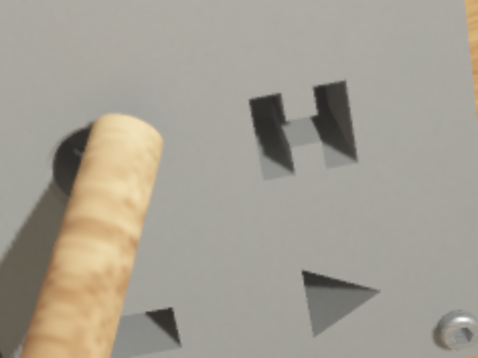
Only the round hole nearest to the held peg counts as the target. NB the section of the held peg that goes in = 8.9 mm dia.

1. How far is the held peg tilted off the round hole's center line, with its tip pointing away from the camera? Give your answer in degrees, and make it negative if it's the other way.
-24.6
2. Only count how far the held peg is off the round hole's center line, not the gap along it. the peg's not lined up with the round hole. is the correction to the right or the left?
to the left
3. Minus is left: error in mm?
4 mm
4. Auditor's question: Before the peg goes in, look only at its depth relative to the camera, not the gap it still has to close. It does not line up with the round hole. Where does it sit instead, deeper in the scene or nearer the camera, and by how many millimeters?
Nearer the camera, 6 mm
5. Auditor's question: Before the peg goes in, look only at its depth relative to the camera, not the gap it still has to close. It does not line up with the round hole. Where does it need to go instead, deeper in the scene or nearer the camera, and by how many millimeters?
Deeper in the scene, 6 mm
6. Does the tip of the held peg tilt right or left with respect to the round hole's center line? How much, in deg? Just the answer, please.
Right, 20.1 deg
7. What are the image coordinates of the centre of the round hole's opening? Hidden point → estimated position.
[97, 171]
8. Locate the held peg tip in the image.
[127, 136]
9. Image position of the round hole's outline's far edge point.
[101, 209]
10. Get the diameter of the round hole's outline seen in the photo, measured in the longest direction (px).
91 px
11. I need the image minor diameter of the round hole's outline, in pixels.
78 px
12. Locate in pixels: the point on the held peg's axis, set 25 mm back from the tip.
[69, 341]
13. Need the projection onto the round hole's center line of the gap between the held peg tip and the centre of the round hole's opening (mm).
2 mm
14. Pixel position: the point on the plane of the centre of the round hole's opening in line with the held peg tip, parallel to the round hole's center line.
[126, 124]
